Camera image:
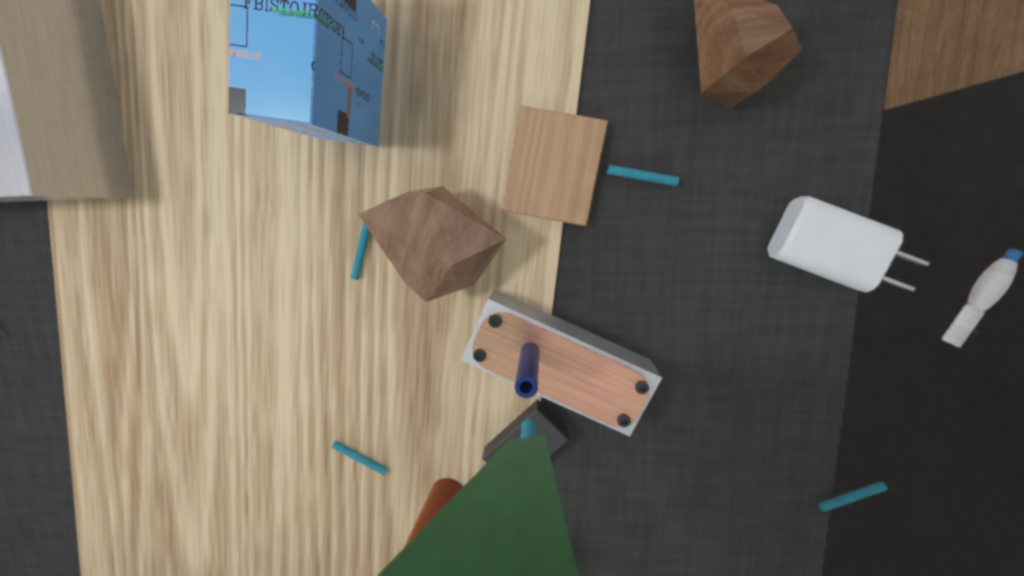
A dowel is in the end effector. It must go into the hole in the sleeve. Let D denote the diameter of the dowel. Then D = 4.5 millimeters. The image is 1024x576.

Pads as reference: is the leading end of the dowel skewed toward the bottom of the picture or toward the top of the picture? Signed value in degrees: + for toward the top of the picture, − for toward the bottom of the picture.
0

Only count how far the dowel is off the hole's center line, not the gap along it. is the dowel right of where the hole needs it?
yes

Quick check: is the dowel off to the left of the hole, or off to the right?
It's off to the right.
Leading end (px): [528, 425]
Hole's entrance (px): [526, 387]
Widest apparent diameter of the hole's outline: 13 px
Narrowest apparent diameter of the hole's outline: 12 px
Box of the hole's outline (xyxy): [519, 381, 532, 393]
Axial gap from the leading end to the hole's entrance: 30 mm
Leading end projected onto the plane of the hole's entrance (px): [531, 388]
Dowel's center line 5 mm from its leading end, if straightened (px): [528, 433]
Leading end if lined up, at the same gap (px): [522, 425]
